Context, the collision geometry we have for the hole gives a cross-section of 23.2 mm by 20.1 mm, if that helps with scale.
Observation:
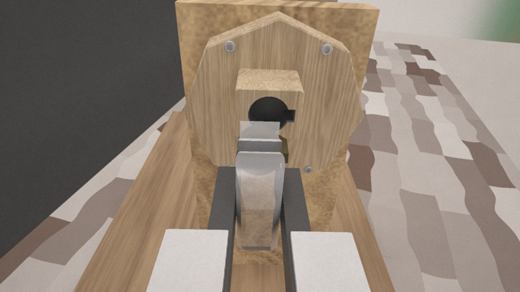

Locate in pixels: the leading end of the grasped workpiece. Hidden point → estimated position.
x=258, y=136

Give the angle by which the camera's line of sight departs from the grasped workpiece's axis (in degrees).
32°

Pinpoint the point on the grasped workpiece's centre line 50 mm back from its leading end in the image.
x=258, y=217

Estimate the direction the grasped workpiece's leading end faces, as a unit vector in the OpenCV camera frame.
[0.00, -0.55, 0.83]

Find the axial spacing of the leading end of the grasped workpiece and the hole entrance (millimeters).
21.5 mm

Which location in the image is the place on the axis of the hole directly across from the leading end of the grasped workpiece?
x=269, y=137

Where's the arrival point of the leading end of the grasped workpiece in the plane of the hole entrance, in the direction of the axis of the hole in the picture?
x=258, y=115

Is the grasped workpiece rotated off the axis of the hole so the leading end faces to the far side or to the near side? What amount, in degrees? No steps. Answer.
0°

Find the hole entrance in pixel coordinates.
x=268, y=115

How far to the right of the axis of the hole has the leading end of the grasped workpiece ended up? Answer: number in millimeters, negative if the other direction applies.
-5.3
